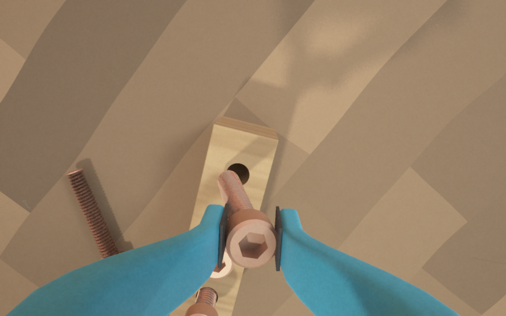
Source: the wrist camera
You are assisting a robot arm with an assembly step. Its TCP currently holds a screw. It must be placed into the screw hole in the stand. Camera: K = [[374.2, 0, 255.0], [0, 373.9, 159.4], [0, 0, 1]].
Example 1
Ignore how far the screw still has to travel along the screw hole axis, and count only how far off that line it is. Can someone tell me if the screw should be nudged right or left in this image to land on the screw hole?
It should be nudged right.
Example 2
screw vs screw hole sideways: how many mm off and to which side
4 mm, left
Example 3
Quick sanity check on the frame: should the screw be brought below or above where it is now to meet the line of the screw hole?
Above
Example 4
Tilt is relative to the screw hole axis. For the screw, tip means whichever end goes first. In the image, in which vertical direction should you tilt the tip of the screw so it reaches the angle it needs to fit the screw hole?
Down
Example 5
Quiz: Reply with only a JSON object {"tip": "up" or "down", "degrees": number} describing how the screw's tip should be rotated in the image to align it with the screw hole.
{"tip": "down", "degrees": 2}
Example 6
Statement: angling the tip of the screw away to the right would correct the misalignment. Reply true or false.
true
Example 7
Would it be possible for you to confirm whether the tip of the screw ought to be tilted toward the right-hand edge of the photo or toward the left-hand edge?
It ought to be tilted toward the right-hand edge.
